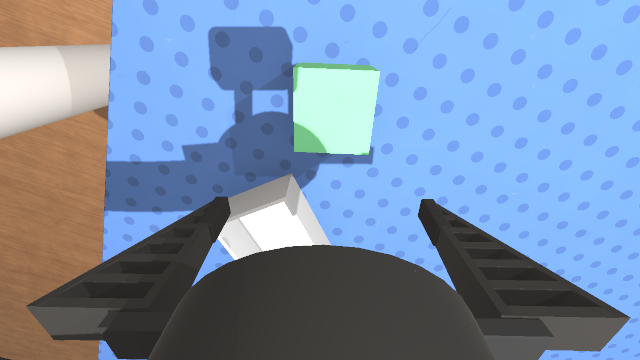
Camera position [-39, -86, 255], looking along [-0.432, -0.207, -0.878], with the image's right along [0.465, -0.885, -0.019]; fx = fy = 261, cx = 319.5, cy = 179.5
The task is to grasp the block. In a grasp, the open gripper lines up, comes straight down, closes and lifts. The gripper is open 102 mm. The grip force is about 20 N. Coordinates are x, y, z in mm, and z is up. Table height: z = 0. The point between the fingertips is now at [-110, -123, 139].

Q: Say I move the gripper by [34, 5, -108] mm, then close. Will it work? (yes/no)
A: yes
